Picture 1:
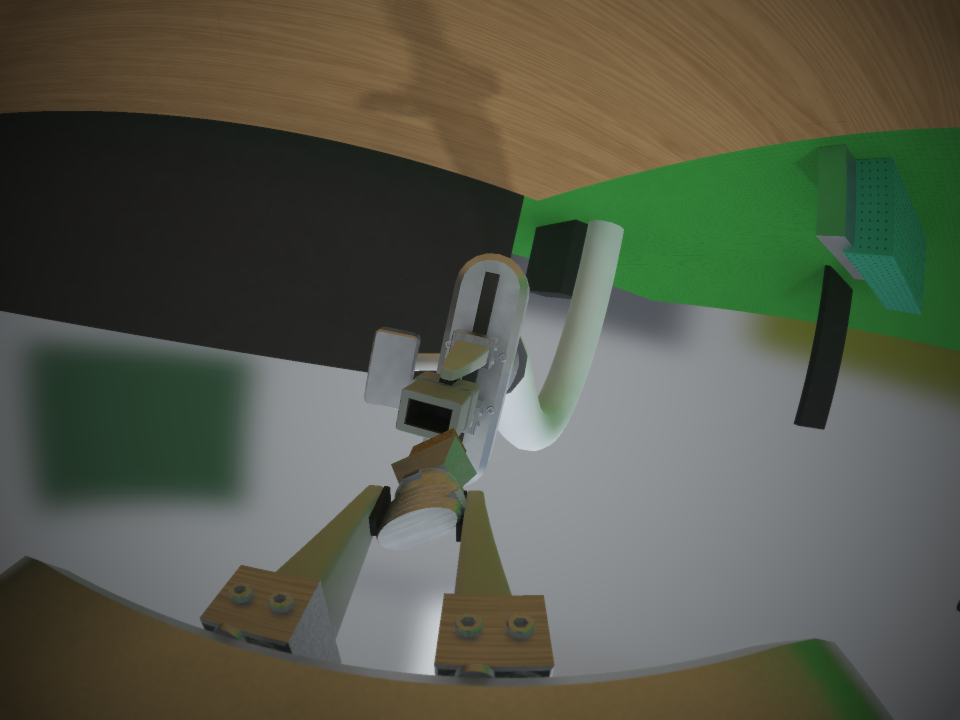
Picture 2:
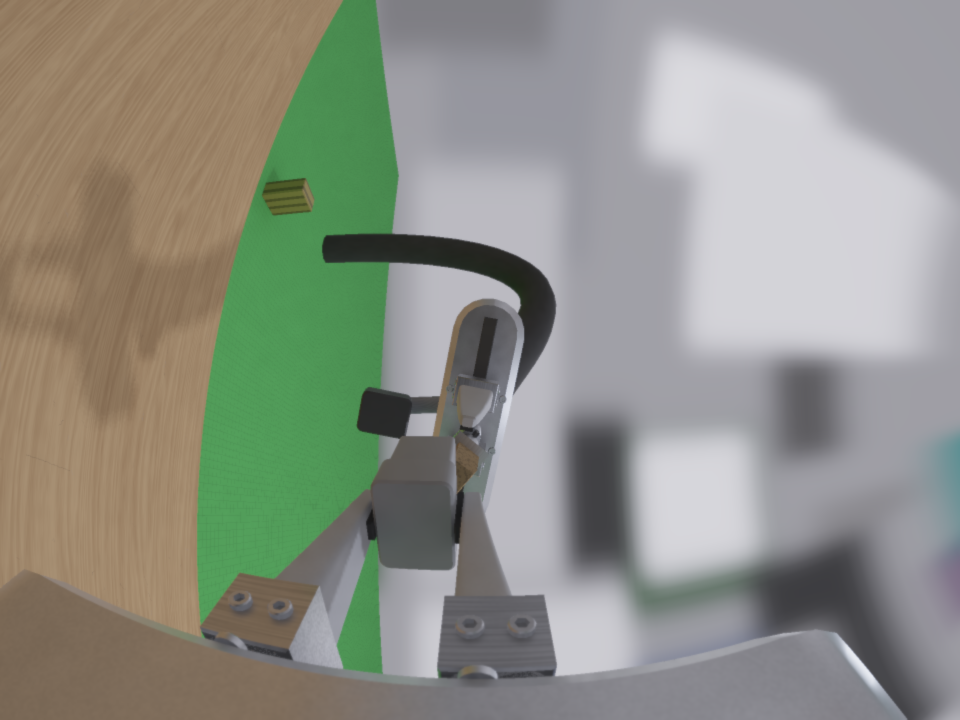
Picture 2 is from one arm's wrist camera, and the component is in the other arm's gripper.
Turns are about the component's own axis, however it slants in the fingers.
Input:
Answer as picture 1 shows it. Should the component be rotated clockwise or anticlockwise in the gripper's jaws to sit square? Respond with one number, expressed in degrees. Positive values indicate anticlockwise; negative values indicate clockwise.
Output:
-27.8
